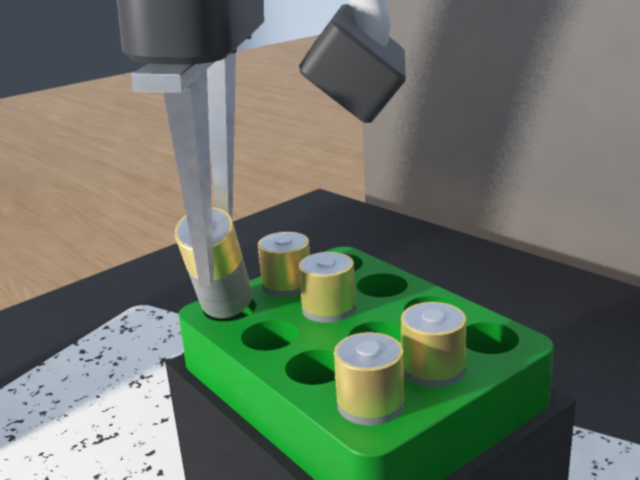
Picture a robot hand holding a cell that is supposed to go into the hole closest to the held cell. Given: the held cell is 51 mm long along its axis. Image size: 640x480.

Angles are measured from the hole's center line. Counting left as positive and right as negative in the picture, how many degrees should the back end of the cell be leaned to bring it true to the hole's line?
-7°
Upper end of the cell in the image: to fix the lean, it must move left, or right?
right
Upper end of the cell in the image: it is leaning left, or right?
left
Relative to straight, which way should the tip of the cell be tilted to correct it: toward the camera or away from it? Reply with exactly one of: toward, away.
toward
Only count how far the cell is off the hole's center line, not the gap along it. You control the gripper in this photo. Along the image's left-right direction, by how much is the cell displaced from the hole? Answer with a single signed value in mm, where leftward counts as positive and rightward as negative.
+0.9 mm
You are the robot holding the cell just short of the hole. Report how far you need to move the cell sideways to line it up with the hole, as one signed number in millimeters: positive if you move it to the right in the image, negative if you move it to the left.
+0.9 mm
